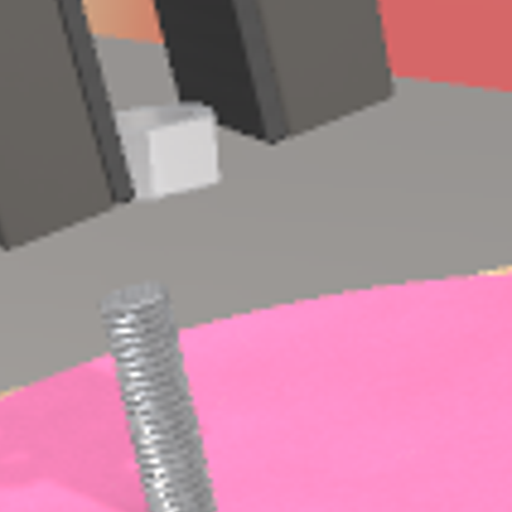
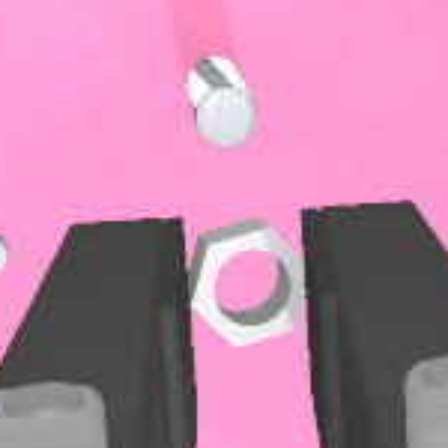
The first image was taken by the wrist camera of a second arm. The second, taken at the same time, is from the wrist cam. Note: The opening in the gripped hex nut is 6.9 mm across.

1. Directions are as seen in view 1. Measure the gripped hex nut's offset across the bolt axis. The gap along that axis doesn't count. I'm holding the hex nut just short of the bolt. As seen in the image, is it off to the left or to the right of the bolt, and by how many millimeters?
To the right, 3 mm
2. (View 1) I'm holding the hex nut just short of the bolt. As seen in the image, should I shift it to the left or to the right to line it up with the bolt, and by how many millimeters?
To the left, 3 mm
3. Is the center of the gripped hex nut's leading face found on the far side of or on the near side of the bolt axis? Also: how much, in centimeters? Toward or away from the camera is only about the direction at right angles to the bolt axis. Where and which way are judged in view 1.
Near side, 1.2 cm
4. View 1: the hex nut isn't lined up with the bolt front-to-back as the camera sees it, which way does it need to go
back, away from the camera
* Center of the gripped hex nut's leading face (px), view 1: (154, 186)
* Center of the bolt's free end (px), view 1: (133, 295)
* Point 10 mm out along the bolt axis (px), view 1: (106, 178)
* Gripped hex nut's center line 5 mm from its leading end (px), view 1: (147, 119)
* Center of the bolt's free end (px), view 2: (225, 117)
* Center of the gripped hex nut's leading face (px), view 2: (240, 273)
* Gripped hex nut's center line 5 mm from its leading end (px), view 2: (252, 287)
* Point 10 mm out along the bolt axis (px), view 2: (231, 137)
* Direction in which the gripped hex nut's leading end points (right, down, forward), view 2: [-0.20, -0.27, 0.94]
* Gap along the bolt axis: 1.1 cm
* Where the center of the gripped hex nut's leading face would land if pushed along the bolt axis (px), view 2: (233, 242)
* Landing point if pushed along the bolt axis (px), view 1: (185, 326)
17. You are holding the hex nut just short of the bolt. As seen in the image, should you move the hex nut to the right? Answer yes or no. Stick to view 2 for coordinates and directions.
No
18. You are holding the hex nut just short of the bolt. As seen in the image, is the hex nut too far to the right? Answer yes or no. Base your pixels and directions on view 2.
Yes
